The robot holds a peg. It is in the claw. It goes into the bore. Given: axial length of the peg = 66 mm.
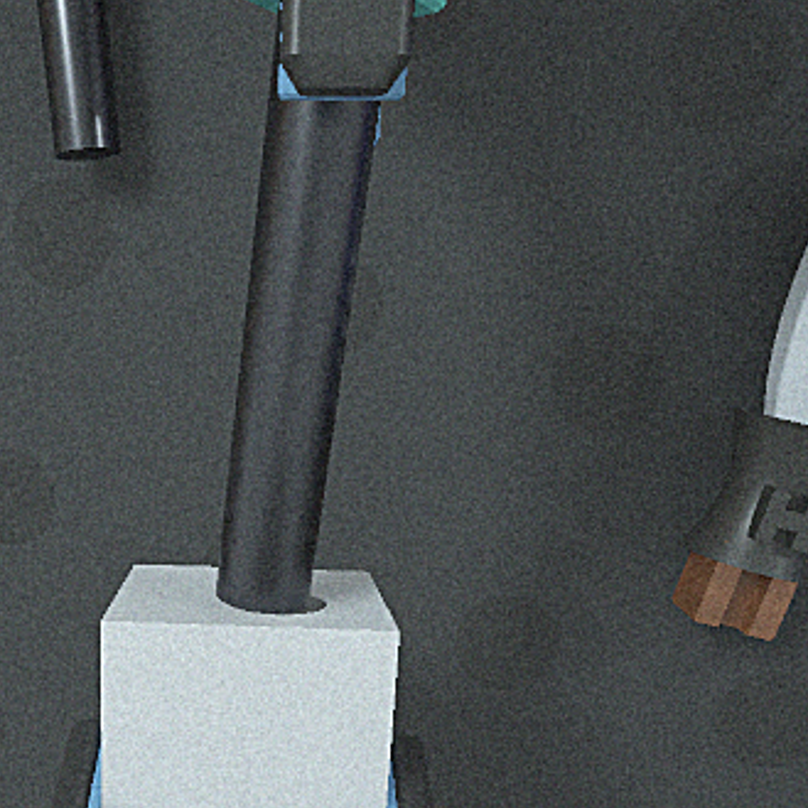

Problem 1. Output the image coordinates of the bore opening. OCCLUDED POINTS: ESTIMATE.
(276, 602)

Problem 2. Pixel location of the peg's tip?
(262, 597)

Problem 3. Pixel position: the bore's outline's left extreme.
(226, 600)

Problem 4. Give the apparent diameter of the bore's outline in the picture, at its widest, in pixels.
100 px

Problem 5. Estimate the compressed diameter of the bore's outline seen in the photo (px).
23 px

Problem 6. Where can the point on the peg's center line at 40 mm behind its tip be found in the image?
(314, 178)

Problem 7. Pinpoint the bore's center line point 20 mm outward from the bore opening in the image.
(284, 408)

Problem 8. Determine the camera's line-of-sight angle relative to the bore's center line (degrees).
77°

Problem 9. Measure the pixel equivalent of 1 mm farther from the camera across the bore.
2.2

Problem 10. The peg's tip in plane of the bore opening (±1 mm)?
Yes

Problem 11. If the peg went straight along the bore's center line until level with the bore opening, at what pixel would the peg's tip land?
(261, 604)

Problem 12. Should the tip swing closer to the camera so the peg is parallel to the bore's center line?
Yes

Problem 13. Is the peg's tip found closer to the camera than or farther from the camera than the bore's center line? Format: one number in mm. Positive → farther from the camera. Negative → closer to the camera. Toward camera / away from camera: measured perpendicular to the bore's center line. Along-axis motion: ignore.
-1

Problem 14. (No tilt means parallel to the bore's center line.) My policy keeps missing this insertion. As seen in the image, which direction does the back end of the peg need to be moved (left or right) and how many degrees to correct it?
Left, 5 degrees

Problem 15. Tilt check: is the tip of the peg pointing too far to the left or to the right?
left
